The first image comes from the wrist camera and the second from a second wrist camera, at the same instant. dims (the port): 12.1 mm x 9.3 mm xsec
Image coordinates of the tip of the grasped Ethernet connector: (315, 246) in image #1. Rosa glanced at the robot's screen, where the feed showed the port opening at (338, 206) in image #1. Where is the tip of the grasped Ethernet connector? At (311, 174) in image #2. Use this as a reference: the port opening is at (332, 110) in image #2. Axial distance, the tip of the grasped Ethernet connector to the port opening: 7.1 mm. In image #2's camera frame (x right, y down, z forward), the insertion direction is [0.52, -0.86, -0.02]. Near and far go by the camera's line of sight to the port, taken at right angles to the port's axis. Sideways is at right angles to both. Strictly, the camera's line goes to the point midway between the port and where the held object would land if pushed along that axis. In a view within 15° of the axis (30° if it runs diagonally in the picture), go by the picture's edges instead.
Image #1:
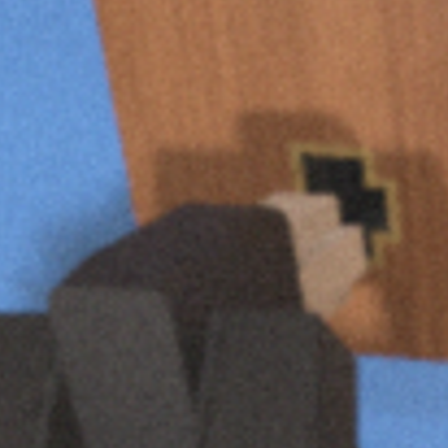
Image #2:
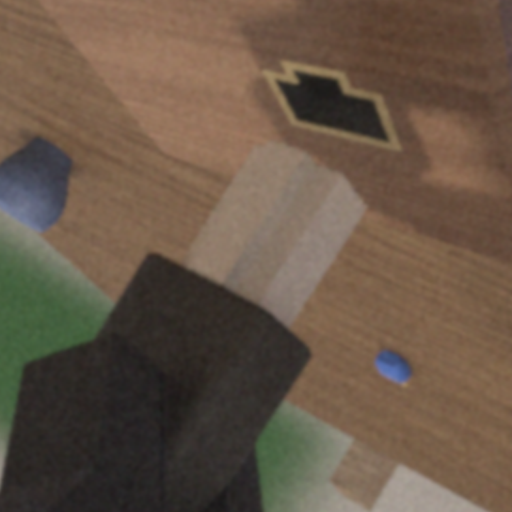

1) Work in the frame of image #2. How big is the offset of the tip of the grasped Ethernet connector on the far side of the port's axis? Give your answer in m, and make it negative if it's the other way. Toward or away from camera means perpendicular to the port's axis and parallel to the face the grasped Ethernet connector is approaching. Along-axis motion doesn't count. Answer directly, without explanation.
-0.0010

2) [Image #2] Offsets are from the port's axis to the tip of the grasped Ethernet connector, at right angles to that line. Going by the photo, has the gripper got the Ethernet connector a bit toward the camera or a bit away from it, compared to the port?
A bit toward the camera, 1.0 mm.

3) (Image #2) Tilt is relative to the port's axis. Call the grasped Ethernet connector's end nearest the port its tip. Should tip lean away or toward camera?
away

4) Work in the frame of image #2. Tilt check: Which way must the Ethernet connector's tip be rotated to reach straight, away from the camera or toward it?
The tip must be rotated 4° away from the camera.

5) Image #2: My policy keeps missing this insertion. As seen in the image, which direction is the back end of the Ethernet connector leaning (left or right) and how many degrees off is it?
Left, 2 degrees

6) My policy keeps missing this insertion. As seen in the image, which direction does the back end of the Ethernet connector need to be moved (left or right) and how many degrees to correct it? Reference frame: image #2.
Right, 2 degrees

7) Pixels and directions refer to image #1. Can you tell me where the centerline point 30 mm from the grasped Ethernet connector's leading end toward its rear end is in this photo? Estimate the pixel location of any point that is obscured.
(169, 350)

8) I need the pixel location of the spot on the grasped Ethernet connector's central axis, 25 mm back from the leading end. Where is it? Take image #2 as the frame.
(178, 380)

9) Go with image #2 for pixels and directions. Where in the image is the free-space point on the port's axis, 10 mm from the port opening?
(281, 193)

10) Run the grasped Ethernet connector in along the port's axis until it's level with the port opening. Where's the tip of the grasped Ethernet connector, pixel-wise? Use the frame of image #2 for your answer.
(347, 114)

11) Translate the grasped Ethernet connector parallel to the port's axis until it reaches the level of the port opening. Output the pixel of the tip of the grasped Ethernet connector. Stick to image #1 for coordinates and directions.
(339, 222)
